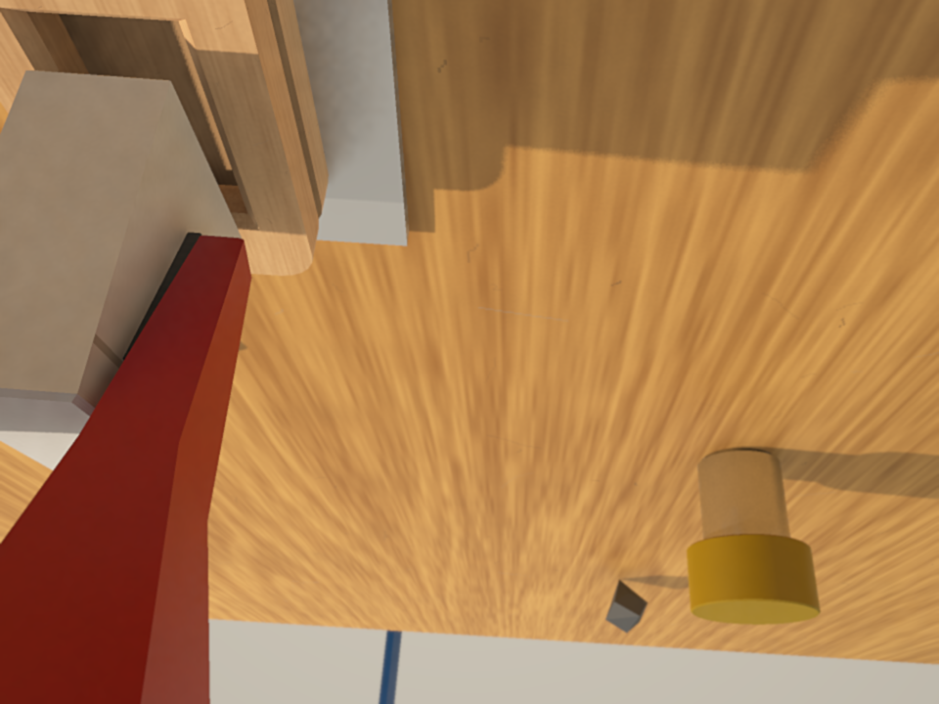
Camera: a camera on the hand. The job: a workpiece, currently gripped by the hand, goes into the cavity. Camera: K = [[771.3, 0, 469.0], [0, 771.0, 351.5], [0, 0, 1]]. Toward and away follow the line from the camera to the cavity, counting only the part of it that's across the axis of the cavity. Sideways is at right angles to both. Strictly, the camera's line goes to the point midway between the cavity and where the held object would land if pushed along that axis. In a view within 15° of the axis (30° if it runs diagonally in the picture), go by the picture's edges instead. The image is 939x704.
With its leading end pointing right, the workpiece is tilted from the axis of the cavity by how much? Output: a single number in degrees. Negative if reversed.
-2
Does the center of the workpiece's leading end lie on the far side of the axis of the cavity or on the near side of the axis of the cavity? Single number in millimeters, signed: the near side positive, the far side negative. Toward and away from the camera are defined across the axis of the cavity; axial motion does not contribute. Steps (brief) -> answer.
Leading end at [151, 163], cavity at [149, 136]
Gap along the axis ≈ 3.3 mm
Pushed straight in, it lands at [157, 147]
Its miss has a component of 6.6 px to the far side
Scale that way ≈ 4.12 px/mm
Offset = 6.6 / 4.12 = 1.6 mm
Answer: -1.6
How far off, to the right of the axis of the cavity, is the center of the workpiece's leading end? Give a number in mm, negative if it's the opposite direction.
1.5
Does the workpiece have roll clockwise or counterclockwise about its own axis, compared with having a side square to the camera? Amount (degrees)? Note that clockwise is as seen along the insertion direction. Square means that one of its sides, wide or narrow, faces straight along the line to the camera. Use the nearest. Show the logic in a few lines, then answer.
Across its leading end, its midline runs from [95, 159] to [208, 167]
Square to the camera, that would run from [90, 142] to [209, 183]
So it's rolled about 28° counterclockwise
Answer: 28° counterclockwise
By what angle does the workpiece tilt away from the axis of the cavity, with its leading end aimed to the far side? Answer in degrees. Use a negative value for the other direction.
-4
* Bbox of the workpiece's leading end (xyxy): [36, 70, 238, 233]
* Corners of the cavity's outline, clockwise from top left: [20, 21], [174, 31], [245, 222], [131, 215]
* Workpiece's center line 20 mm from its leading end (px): [117, 279]
